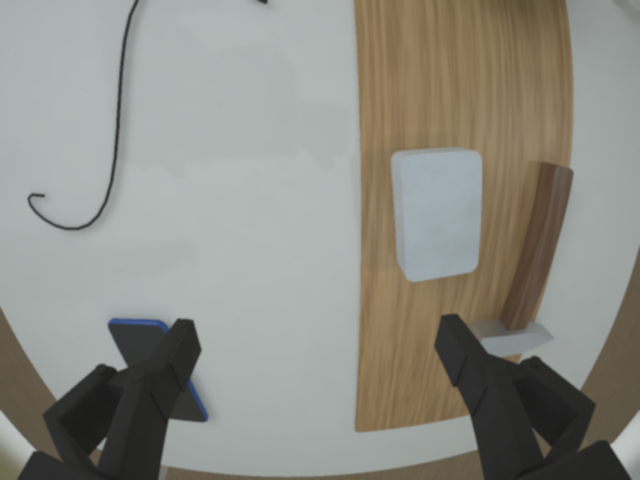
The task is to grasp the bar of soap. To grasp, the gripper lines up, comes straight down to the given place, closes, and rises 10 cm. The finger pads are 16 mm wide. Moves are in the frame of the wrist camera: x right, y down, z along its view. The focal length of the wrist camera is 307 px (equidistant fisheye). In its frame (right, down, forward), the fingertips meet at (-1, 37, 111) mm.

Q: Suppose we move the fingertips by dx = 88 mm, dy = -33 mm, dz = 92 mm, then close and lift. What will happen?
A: The fingers miss it, and close on air.

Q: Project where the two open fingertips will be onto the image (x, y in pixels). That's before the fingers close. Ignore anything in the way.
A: (380, 246) and (499, 243)
